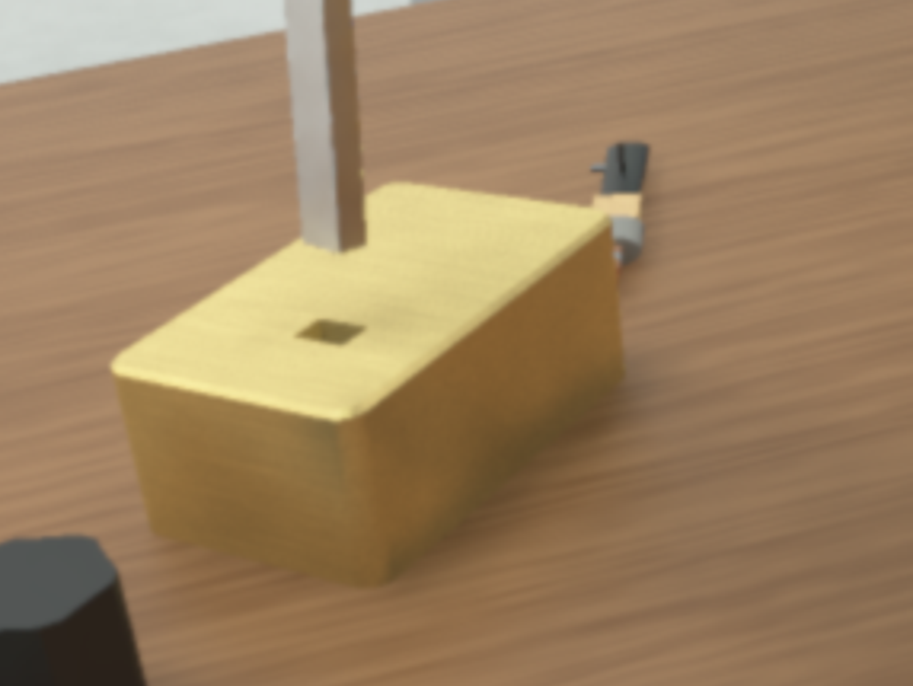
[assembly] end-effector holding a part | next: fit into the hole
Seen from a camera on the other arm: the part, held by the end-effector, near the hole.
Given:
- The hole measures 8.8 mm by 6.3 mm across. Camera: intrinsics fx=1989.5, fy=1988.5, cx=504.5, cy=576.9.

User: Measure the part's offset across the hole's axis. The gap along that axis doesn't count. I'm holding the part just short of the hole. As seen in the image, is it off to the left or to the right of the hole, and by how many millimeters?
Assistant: To the right, 2.6 mm
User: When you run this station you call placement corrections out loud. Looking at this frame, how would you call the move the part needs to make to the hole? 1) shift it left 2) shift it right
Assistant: 1
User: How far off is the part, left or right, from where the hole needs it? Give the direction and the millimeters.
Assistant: 2.6 mm right
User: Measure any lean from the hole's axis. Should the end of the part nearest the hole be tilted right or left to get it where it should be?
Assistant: right
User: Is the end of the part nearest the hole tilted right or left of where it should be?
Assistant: left
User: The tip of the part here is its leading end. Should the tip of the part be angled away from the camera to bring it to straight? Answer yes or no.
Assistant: yes
